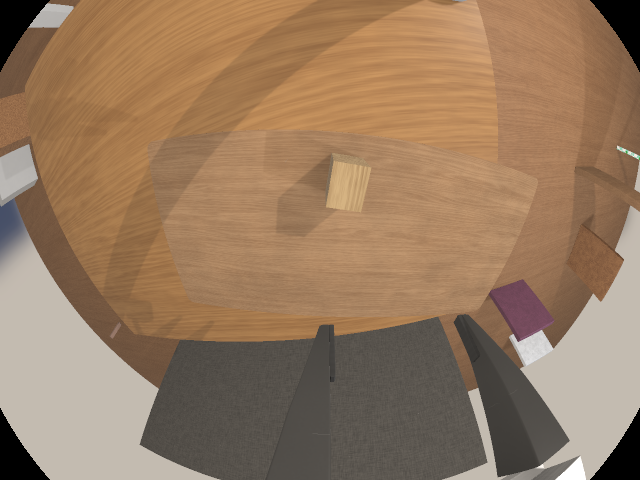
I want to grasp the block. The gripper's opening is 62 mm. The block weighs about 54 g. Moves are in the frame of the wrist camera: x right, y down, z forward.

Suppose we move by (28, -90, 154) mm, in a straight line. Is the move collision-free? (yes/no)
no

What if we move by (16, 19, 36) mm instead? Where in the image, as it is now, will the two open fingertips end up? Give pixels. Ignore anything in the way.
(355, 333) and (442, 325)

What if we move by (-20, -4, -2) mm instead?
(288, 320) and (423, 316)

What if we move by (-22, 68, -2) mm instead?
(291, 430) and (400, 425)

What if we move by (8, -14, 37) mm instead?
(344, 282) and (437, 279)

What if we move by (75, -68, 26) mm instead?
(450, 193) and (514, 201)

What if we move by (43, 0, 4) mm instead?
(419, 319) and (505, 305)

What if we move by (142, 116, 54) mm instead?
(469, 396) and (510, 380)

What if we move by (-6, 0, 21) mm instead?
(321, 313) and (428, 308)
